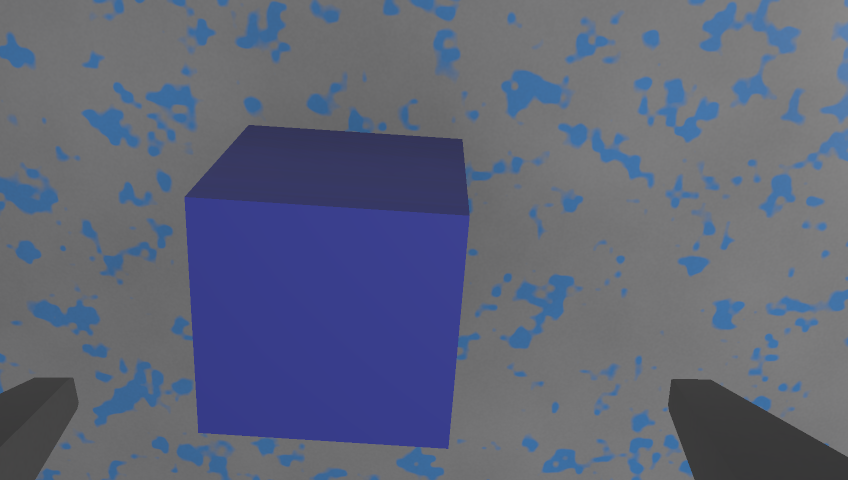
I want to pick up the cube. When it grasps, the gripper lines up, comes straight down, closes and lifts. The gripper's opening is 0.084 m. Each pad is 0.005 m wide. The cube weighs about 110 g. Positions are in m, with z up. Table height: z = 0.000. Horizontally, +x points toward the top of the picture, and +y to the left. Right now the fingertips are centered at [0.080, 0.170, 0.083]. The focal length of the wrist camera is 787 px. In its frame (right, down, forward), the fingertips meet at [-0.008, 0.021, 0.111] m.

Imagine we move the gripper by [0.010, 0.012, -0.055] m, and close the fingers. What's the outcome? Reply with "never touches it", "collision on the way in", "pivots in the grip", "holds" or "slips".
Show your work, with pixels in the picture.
Open fingertips: [122, 194] and [539, 193]
Their height above the table: 0.028 m
Way in: clear.
The fingers overlap it by 0.021 m from their tips.
Width at the pads: 0.049 m
Once gripped, the pads press on it head-on.
Weight: about 110 g
Center of mass: [340, 274], 0.020 m horizontally from the middle of where it's gripped
The pads can hold that.
Answer: holds

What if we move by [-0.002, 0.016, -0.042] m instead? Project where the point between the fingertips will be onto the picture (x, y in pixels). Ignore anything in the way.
[307, 276]

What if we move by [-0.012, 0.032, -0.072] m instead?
[257, 259]

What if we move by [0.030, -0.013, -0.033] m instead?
[460, 124]

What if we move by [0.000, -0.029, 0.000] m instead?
[573, 393]

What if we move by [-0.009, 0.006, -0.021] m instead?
[345, 365]

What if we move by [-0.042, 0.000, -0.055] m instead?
[395, 413]
